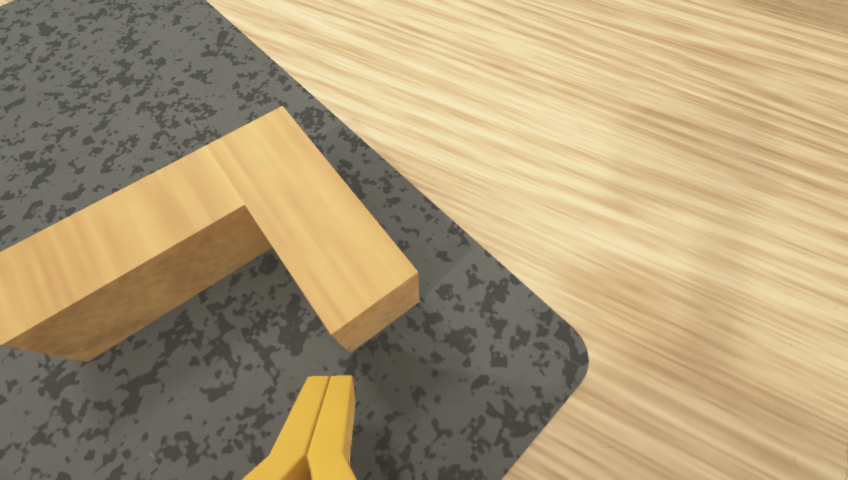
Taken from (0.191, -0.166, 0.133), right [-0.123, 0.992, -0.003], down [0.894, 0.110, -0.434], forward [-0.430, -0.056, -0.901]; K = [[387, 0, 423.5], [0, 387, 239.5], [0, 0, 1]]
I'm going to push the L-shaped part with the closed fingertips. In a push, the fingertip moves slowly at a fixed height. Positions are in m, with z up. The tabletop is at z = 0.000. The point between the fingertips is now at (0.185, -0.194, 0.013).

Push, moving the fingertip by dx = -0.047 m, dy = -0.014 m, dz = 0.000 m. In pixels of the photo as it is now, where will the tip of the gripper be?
(321, 239)

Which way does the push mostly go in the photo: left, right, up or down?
up

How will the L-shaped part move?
It slides, and turns counterclockwise by about 25° (seen from above).

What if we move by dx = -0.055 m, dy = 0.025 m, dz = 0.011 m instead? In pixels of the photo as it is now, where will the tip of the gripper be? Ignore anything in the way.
(437, 216)
